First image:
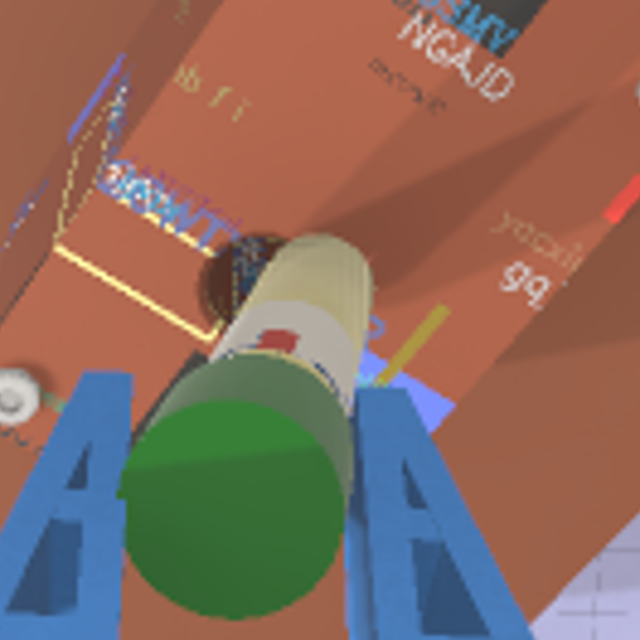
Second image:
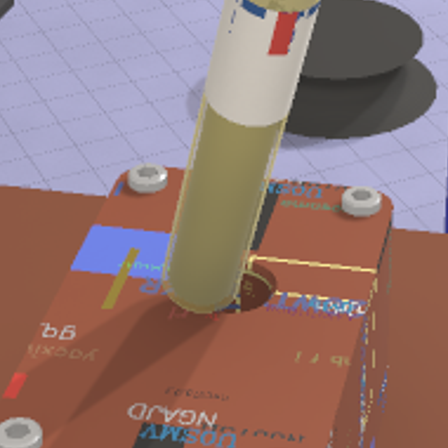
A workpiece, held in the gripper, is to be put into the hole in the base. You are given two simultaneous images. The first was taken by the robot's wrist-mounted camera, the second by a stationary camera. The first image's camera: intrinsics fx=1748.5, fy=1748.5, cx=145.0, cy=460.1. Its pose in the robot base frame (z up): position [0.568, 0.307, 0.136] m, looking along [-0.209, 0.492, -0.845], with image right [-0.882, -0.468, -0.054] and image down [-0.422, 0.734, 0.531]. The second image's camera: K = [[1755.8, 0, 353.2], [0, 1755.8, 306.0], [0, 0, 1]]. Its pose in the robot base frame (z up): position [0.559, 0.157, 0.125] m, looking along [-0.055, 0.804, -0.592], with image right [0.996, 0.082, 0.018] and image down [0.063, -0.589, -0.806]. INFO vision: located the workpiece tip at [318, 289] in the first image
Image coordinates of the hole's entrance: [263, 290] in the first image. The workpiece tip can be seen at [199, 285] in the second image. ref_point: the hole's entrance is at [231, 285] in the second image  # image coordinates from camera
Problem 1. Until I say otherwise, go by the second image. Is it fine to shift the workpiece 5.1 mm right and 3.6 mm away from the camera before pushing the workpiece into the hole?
Not yet. Tilt the workpiece's back end 11 degrees left and 14 degrees away from the camera, pivoting on its tip. Then make that move, and guide it straight in.
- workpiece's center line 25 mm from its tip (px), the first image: [300, 333]
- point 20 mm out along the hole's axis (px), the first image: [263, 379]
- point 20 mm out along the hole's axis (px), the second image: [228, 179]
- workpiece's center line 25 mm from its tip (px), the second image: [227, 175]
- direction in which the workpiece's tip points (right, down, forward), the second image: [-0.23, 0.64, 0.74]
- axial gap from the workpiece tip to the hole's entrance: 2.8 mm
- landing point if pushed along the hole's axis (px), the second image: [199, 300]
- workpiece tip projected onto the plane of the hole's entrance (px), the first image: [317, 277]
